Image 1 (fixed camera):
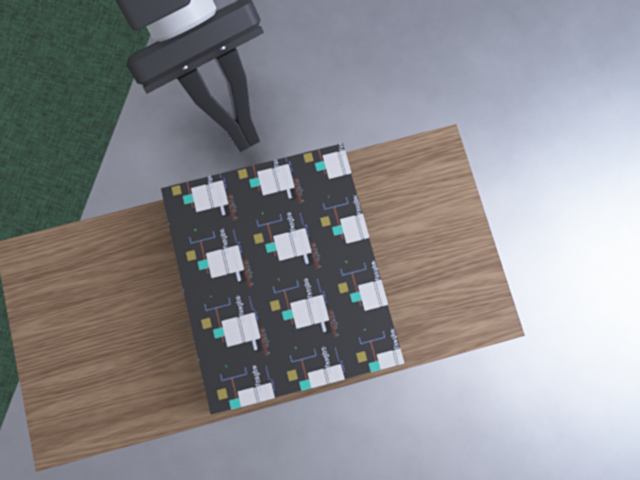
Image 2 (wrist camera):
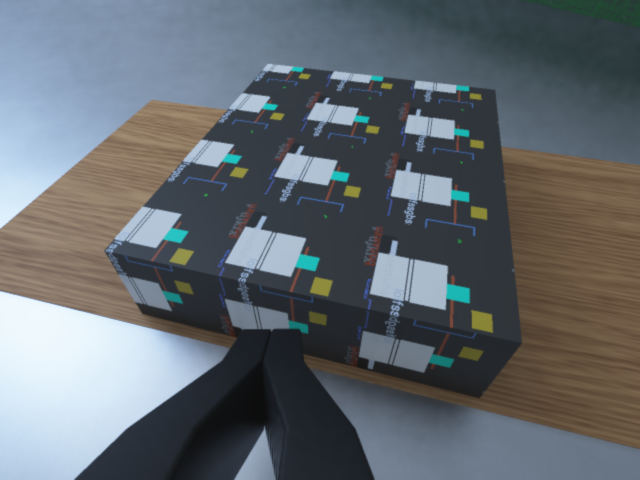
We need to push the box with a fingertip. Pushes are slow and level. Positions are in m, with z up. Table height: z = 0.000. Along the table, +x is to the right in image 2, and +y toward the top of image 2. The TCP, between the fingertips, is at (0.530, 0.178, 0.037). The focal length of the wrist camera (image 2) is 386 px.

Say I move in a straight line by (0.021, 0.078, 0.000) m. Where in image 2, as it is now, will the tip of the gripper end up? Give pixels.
(329, 209)

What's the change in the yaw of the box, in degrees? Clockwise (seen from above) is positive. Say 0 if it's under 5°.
0

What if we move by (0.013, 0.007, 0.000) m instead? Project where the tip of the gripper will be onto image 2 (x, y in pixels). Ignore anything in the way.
(309, 342)
